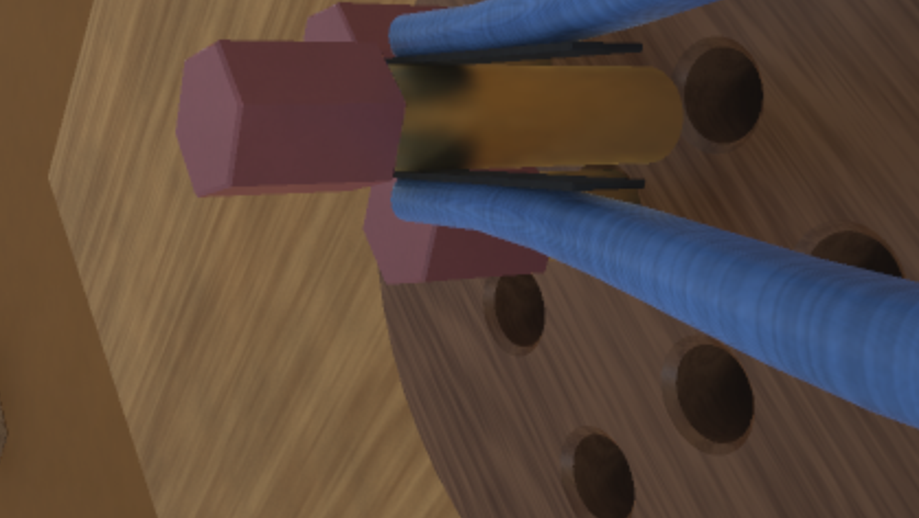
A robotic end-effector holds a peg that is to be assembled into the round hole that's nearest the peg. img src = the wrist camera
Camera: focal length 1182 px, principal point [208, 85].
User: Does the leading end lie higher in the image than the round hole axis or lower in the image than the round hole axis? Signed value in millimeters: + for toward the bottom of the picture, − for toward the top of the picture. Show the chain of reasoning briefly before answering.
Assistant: Leading end at [656, 114], round hole at [714, 95]
Gap along the axis ≈ 8.2 mm
Pushed straight in, it lands at [696, 114]
Its miss has a component of 18.9 px toward the bottom of the picture
Scale that way ≈ 6.58 px/mm
Offset = 18.9 / 6.58 = 2.9 mm
Answer: 2.9
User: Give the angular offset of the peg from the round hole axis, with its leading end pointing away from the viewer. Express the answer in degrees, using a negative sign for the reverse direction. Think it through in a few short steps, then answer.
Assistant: Leading end at [656, 114]
50 mm back along its center line: [370, 118]
If it were straight, that would be at [373, 117]
The difference has a component of 3.2 px away from the viewer
At about 4.06 px/mm, that's 3.2 / 4.06 = 0.8 mm
Its rear end leans asin(0.8 / 50) = 1° that way, so its leading end points toward the viewer
Answer: -1
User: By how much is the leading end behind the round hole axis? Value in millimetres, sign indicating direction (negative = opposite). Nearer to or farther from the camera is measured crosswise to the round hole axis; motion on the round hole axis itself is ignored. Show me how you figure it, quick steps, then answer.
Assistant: Leading end at [656, 114], round hole at [714, 95]
Gap along the axis ≈ 8.2 mm
Pushed straight in, it lands at [696, 114]
Its miss has a component of 18.6 px away from the viewer
Scale that way ≈ 5.24 px/mm
Offset = 18.6 / 5.24 = 3.5 mm
Answer: 3.5
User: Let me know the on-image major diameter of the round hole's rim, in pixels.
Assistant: 97 px
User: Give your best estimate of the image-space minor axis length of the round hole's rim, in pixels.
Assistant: 78 px
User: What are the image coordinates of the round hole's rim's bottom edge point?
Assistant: [715, 143]
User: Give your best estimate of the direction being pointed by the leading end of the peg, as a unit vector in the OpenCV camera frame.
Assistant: [0.92, 0.00, 0.40]
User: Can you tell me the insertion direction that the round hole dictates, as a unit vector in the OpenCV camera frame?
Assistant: [0.91, 0.00, 0.42]
